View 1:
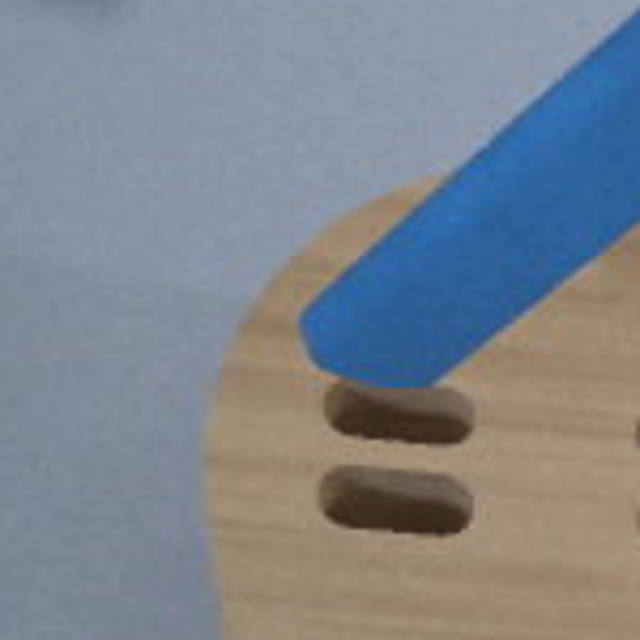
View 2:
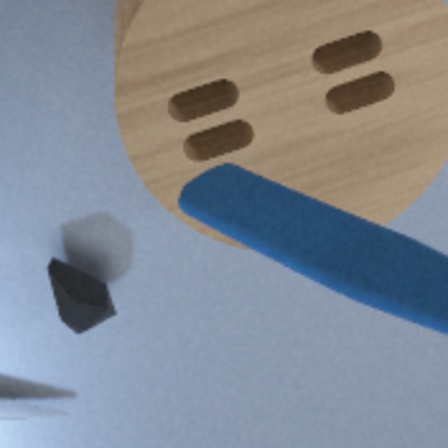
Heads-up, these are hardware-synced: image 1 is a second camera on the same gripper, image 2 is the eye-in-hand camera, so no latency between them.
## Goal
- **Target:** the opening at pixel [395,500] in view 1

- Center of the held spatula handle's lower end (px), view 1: [350, 363]
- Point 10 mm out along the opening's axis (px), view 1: [398, 458]
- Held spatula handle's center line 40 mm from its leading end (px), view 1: [588, 163]
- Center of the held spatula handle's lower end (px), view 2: [199, 183]
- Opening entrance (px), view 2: [218, 141]
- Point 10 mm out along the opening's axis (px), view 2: [222, 160]
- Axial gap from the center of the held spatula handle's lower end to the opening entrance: 23.0 mm
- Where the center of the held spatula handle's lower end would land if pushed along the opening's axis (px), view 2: [191, 136]
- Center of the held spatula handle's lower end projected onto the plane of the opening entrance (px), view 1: [346, 468]
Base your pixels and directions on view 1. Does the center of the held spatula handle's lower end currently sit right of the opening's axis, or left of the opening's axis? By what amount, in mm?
Left, 5.2 mm
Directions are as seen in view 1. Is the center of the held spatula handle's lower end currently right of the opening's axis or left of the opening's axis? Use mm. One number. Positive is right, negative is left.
-5.2
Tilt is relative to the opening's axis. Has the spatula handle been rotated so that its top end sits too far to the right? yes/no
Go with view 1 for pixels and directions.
yes
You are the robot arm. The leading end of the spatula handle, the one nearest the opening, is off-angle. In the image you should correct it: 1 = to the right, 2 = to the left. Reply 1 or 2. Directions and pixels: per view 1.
1
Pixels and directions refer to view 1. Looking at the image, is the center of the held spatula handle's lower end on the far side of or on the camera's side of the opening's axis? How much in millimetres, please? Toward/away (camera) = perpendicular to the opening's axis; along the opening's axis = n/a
Far side, 3.0 mm
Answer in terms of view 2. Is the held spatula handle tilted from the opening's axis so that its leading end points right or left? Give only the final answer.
Left
